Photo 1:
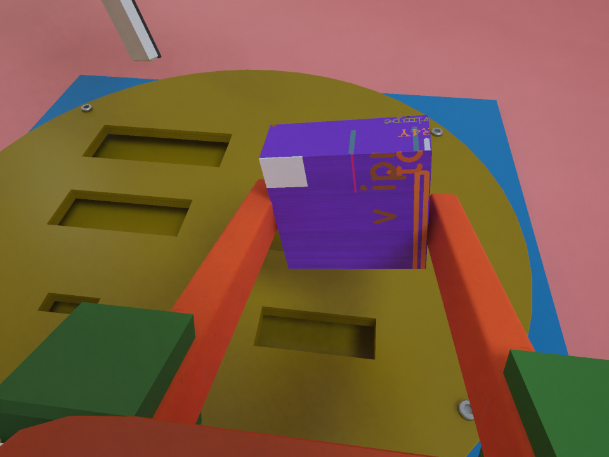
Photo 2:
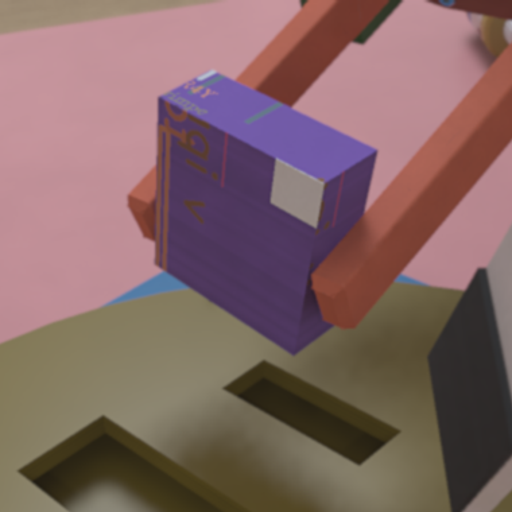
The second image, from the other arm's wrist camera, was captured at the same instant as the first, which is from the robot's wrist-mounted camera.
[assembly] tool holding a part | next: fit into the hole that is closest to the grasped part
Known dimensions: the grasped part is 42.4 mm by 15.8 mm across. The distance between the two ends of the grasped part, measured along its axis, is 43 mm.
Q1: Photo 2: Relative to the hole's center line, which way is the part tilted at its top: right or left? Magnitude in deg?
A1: 5.1 degrees right
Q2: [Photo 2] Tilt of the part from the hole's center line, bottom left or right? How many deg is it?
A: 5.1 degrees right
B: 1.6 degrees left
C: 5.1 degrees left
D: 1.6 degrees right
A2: C
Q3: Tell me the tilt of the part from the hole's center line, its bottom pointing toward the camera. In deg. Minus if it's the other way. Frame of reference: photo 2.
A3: -7.3
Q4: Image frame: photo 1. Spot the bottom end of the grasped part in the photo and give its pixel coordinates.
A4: (356, 250)
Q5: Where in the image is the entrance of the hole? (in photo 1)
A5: (316, 331)
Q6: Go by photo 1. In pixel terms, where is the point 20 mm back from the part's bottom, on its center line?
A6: (351, 204)
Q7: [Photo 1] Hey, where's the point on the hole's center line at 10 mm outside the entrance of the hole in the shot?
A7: (316, 317)
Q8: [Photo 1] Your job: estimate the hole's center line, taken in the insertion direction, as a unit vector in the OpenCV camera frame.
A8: [0.01, 0.67, 0.74]
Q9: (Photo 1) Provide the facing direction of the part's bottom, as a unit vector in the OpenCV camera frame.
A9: [0.15, 0.71, 0.69]
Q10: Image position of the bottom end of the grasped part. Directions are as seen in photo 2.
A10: (244, 292)
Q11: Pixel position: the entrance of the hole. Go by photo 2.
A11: (308, 408)
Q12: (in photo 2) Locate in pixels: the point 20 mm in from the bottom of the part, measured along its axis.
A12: (252, 220)
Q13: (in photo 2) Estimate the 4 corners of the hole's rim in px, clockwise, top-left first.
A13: (221, 388), (263, 359), (402, 431), (359, 466)
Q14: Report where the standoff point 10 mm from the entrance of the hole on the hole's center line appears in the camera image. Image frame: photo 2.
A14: (310, 377)
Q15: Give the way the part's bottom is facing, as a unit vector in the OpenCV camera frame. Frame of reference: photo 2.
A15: [0.02, 0.67, 0.74]
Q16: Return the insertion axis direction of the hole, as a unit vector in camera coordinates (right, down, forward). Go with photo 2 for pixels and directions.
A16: [0.09, 0.76, 0.64]
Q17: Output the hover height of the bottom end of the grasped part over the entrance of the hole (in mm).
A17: 35
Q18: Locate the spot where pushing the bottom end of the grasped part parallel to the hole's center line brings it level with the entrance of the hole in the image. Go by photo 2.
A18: (243, 410)
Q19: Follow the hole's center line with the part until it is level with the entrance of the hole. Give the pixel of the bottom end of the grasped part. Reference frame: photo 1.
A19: (349, 309)
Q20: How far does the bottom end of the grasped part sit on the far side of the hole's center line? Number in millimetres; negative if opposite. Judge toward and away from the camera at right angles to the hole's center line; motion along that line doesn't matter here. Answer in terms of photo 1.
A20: 11
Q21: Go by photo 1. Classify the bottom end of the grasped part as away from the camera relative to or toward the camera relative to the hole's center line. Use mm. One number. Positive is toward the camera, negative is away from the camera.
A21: -11
